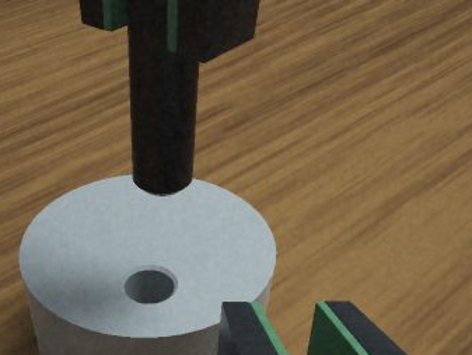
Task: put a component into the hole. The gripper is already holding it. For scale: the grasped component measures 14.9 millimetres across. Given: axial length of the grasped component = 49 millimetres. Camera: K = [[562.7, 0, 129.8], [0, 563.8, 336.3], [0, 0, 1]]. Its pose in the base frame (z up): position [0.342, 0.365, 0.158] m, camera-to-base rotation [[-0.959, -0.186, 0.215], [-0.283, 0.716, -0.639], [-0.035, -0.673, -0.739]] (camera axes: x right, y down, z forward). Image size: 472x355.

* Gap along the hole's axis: 35.5 mm
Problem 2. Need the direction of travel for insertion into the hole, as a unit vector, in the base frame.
[0.00, 0.00, -1.00]
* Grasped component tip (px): (162, 183)
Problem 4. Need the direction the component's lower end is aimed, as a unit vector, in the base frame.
[0.01, -0.01, -1.00]
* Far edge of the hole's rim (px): (149, 267)
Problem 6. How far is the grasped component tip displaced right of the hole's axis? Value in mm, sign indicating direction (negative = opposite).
3.7
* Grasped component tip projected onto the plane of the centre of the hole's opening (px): (161, 288)
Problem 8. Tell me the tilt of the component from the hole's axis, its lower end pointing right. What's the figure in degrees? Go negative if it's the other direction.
0
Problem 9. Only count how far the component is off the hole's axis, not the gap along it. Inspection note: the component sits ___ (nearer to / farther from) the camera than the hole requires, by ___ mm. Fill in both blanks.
Nearer to, 2.0 mm
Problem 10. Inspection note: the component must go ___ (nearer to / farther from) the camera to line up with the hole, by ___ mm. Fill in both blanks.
Farther from, 2.0 mm
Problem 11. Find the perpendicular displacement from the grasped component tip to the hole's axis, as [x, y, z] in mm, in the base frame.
[4.1, -1.0, 0.0]
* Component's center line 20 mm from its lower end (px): (163, 105)
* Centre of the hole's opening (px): (149, 283)
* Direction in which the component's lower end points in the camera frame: [0.03, 0.67, 0.75]
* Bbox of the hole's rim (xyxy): [124, 267, 174, 301]
